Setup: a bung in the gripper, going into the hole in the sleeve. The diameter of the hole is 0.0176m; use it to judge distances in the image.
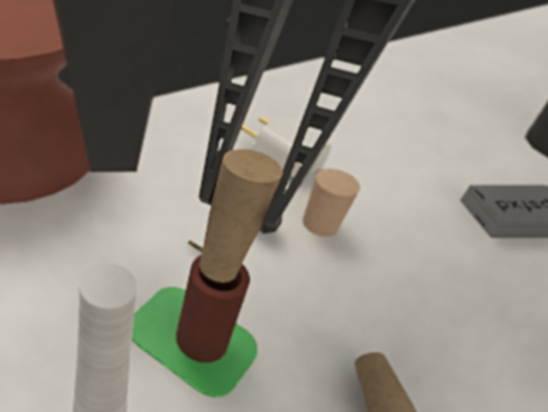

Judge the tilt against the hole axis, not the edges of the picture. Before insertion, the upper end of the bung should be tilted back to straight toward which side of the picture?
Left

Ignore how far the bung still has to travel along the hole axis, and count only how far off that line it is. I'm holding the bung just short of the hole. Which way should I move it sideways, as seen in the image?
Right.

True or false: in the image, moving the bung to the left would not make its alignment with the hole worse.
False

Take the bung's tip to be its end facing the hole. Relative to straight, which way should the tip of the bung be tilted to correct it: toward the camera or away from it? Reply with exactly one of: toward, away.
away

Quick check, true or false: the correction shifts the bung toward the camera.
False
